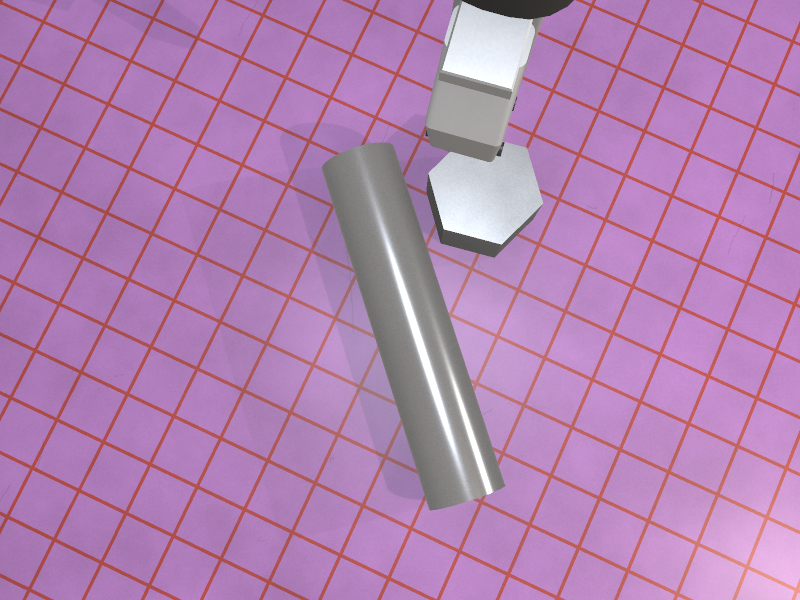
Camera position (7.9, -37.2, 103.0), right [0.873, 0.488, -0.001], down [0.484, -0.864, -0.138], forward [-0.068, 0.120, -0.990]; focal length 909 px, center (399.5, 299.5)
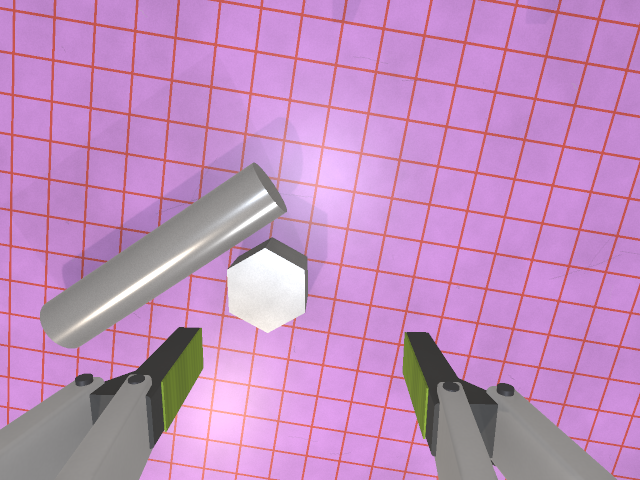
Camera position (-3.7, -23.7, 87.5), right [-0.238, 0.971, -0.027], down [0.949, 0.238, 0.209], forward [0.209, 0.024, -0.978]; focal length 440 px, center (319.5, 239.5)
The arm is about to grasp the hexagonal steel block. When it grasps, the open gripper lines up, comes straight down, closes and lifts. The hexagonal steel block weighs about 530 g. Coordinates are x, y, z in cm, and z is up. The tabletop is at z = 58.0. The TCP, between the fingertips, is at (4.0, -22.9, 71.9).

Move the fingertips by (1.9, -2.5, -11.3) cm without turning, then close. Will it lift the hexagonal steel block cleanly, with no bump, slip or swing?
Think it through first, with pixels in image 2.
Open fingertips: (210, 286) and (329, 288)
Their height above the table: 2.7 cm
Way in: clear.
The fingers overlap it by 0.7 cm from their tips.
Width at the pads: 4.8 cm
Once gripped, the pads press on it head-on.
Weight: about 530 g
Center of mass: (270, 283), 0.1 cm horizontally from the middle of where it's gripped
The pads can hold that.
Answer: Yes

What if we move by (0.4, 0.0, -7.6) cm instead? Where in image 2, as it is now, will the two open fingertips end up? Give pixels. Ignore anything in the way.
(240, 293) and (379, 295)

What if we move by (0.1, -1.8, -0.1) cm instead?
(159, 337) and (358, 341)

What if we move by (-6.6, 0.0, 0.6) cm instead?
(232, 182) and (460, 185)

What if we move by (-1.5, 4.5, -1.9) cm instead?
(325, 321) and (509, 324)
